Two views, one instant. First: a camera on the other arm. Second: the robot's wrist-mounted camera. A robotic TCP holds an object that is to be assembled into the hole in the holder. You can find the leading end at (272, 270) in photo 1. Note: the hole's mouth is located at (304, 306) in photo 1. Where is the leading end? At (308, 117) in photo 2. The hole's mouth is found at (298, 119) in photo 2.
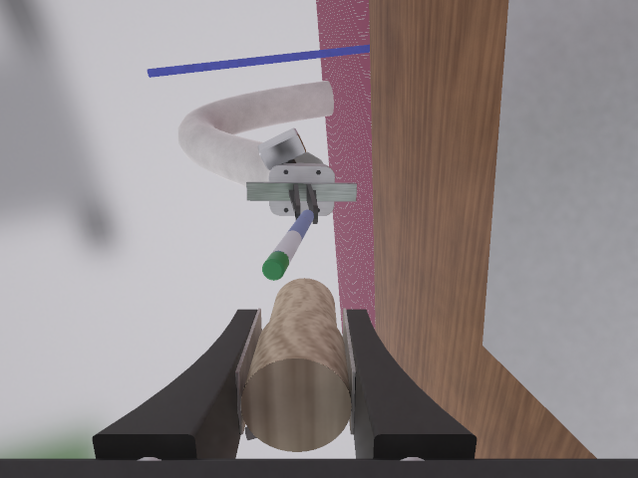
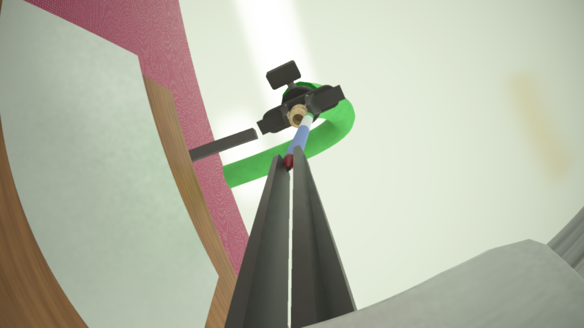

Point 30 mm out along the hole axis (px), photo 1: (307, 275)
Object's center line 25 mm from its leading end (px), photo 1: (283, 253)
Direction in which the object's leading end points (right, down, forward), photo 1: [-0.09, 0.25, -0.96]
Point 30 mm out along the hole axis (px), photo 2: (296, 124)
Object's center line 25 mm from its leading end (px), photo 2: (306, 122)
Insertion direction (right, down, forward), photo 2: [0.07, -0.35, 0.93]
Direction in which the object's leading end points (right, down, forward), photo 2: [0.15, -0.39, 0.91]
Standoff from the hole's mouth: 30 mm
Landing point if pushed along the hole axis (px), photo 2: (308, 112)
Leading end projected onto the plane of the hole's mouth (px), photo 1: (262, 300)

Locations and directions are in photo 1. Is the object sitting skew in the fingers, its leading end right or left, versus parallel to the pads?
Left

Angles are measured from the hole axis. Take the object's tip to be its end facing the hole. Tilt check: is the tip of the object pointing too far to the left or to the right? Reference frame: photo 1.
left

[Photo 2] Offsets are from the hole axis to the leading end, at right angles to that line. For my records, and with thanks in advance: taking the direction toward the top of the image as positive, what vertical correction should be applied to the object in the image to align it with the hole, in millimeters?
-8 mm

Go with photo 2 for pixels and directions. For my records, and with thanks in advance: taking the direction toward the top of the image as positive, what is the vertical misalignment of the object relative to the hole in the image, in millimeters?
+8 mm

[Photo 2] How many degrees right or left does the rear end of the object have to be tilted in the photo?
5° right.
